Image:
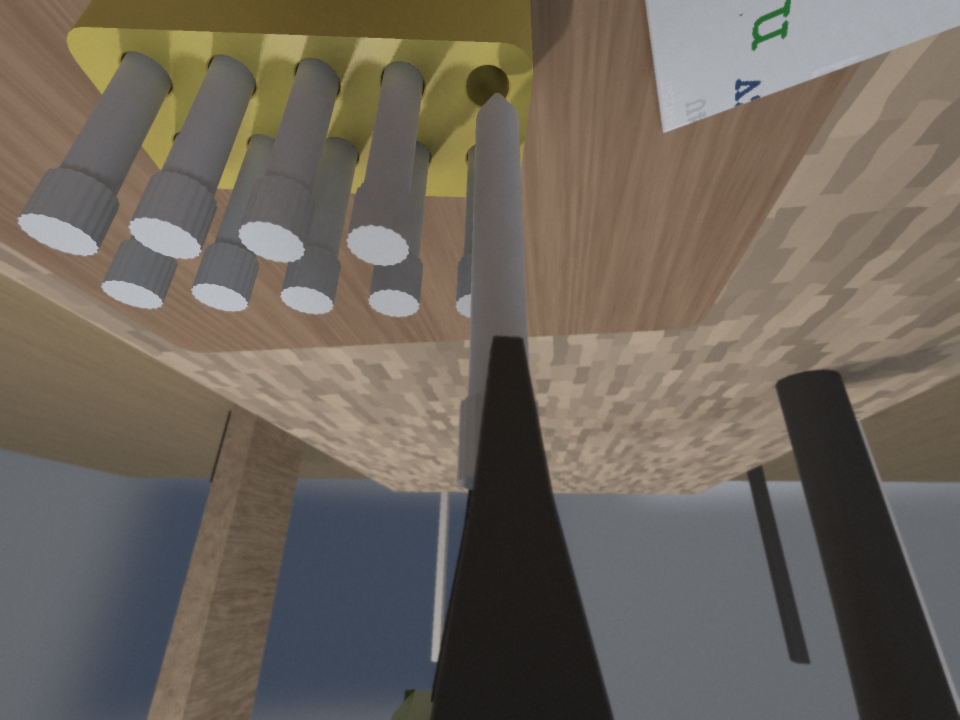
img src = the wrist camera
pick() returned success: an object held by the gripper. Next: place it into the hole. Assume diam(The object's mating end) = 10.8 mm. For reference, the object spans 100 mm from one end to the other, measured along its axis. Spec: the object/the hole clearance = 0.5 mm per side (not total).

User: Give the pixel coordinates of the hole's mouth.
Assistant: (487, 88)
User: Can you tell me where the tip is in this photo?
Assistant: (497, 98)
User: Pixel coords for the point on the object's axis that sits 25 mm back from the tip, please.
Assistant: (497, 162)
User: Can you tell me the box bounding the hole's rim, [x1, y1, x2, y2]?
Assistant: [466, 66, 509, 108]
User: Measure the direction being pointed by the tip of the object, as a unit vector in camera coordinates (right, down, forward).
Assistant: [0.02, -0.89, 0.46]
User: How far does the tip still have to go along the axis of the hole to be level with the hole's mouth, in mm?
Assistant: 6.9 mm
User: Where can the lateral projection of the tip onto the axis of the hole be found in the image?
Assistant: (487, 104)
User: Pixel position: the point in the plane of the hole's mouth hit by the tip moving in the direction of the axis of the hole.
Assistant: (497, 81)
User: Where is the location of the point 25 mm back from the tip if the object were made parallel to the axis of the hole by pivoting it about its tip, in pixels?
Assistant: (496, 166)
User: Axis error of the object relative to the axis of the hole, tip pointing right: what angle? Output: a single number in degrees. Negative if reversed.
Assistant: -0.5
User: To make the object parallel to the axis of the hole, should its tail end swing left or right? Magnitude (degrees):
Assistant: left, 0.5°
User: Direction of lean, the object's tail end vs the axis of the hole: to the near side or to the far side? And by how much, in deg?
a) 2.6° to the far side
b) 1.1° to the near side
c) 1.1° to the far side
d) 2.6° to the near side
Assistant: d
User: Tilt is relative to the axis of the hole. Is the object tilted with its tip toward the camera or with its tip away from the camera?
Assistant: It's tilted 2.6° with its tip away from the camera.
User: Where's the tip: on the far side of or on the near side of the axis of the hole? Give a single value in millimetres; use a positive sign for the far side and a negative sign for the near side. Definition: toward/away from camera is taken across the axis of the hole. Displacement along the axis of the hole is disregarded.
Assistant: -1.9
